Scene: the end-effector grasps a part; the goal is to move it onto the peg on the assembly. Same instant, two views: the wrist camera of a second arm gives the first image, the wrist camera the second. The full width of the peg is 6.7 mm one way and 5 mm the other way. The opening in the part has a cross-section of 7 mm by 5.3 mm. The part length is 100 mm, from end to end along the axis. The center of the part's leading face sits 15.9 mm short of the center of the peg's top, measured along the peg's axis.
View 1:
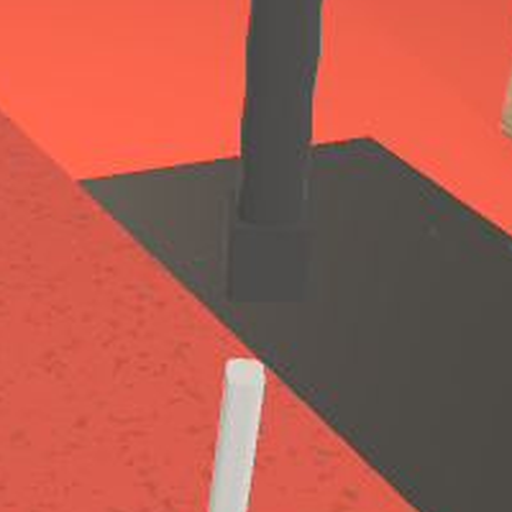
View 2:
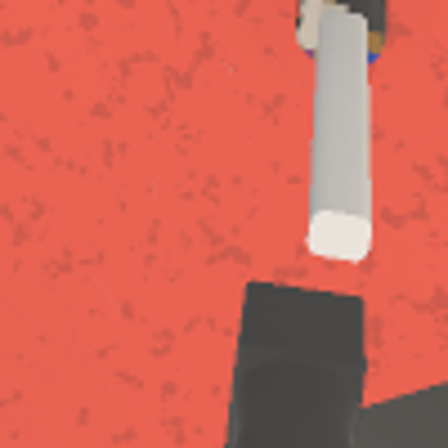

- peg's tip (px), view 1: (245, 372)
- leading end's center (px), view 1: (264, 279)
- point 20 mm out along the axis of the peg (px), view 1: (263, 235)
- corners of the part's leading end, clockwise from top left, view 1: (221, 257), (299, 257), (308, 302), (226, 301)
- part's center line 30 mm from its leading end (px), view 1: (282, 41)
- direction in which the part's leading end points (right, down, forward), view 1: [0.01, 0.79, 0.61]
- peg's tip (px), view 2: (339, 236)
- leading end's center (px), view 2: (298, 337)
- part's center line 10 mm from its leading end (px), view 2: (295, 412)
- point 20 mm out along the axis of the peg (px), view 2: (338, 373)
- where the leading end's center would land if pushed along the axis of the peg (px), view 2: (304, 232)
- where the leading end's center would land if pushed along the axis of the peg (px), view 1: (249, 387)

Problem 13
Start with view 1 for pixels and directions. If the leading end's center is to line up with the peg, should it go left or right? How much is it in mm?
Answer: left, 1 mm

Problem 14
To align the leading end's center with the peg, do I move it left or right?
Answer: left

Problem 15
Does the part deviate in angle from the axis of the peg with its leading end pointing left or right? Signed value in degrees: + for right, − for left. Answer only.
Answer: 3

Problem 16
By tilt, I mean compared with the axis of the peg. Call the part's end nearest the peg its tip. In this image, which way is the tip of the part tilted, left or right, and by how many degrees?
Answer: Right, 3 degrees

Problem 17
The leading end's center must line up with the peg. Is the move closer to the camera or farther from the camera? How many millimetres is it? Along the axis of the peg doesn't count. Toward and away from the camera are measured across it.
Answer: farther, 4 mm

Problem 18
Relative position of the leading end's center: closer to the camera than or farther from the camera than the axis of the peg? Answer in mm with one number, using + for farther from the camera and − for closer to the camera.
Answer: -4

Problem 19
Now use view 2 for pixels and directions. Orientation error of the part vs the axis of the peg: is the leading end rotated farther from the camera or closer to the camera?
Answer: farther

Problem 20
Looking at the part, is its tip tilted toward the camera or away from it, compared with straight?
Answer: away
